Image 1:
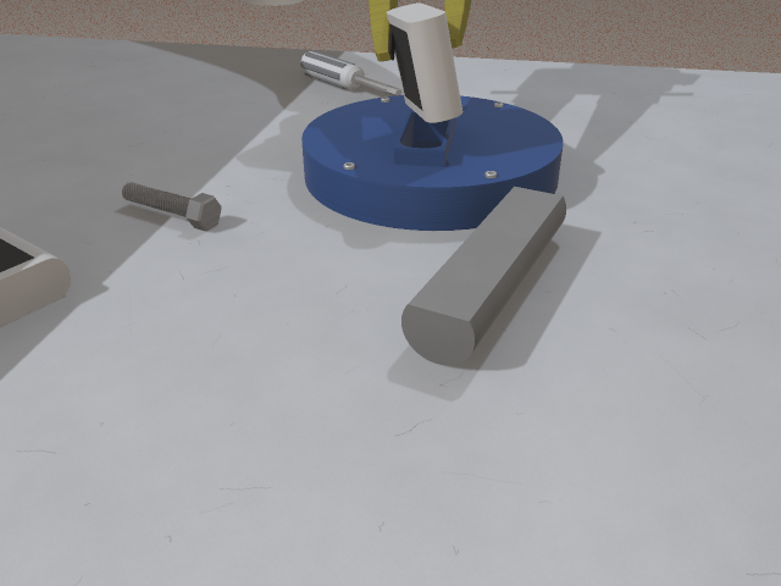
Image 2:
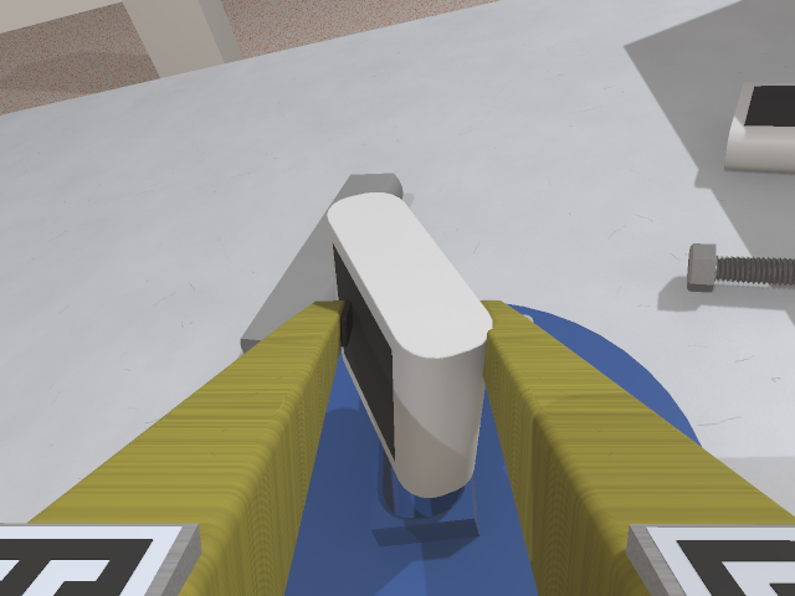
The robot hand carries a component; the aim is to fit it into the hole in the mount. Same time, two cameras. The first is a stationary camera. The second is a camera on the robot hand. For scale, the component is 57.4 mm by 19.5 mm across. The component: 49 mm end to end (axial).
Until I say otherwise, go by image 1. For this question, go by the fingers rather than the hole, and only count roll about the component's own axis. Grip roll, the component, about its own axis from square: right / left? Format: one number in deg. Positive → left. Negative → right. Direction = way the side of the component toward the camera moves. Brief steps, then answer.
Across its bottom, its midline runs from (415, 112) to (450, 102)
Square in the fingers, that would run from (415, 110) to (450, 104)
So it's rolled about 23° right
Answer: -23
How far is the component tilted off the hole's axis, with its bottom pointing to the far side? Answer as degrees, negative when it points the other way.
-2
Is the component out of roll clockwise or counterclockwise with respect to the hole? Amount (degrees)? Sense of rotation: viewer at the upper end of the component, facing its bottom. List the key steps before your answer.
Across its bottom, its midline runs from (415, 112) to (450, 102)
Matched to the hole, that would run from (415, 110) to (450, 104)
So it's rolled about 23° counterclockwise
Answer: counterclockwise, 23 degrees
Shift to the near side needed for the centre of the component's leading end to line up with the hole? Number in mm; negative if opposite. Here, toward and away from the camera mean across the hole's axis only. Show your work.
Image 1: bottom at (432, 107), hole at (427, 127)
Image 2: bottom at (402, 403), hole at (419, 418)
Let g be the gap along the axis, d the offset away from image 1's camera, and s the offset to the right in image 1
s ≈ 2.8 mm
In image 1 it looks 10.3 mm out along the axis: 0.94 g + 0.34 d = 10.3
In image 2 it looks 5.1 mm out along the axis: 0.63 g - 0.77 d + 0.11 s = 5.1
Solving: g = 10.2 mm, d = 2.1 mm
Answer: 2.1
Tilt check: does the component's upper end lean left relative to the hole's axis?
yes
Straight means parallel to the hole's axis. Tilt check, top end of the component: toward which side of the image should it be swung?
Right
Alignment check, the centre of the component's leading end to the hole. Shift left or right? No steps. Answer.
left
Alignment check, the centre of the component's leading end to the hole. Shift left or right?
left
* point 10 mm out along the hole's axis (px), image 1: (427, 109)
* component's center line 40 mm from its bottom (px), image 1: (417, 30)
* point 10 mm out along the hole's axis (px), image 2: (411, 395)
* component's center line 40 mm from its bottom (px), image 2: (401, 292)
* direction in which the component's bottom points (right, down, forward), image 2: [0.01, 0.74, 0.67]
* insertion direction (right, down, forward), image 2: [0.23, 0.73, 0.64]
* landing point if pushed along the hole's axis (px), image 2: (410, 426)
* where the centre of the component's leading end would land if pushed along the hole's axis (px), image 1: (432, 126)
